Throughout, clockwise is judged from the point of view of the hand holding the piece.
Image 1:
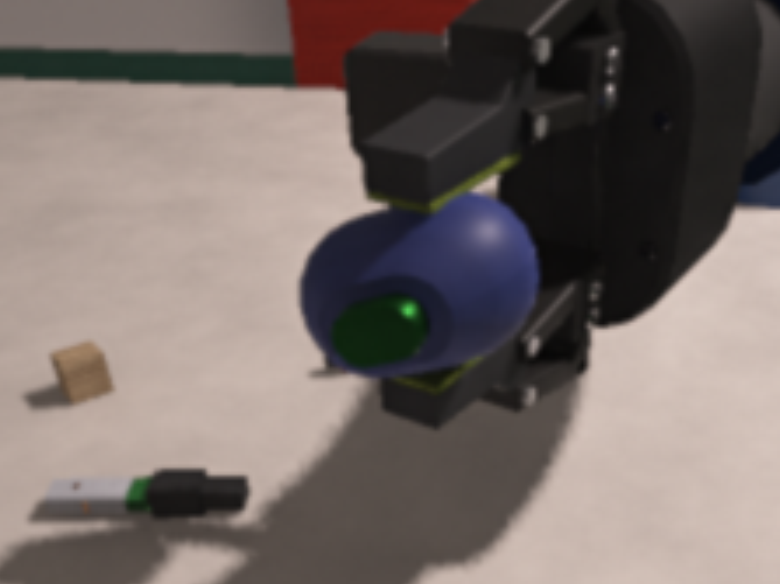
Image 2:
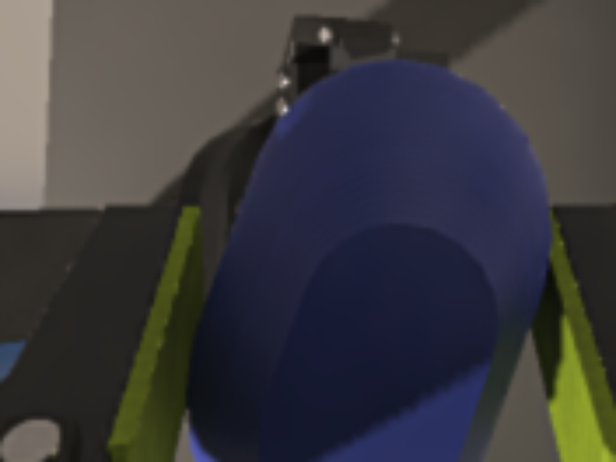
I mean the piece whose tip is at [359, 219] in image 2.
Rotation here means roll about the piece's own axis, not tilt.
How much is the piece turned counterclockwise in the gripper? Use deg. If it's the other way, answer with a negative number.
-20
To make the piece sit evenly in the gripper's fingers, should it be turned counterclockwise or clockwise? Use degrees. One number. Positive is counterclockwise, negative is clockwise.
20
